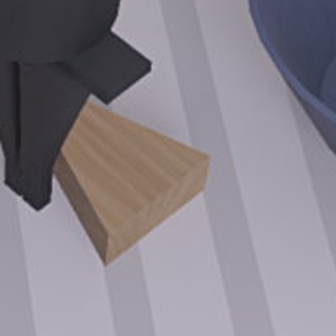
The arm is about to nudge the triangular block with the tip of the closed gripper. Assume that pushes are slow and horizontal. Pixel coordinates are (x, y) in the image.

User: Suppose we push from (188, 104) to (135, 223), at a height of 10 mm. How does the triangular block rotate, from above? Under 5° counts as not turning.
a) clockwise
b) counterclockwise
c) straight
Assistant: a
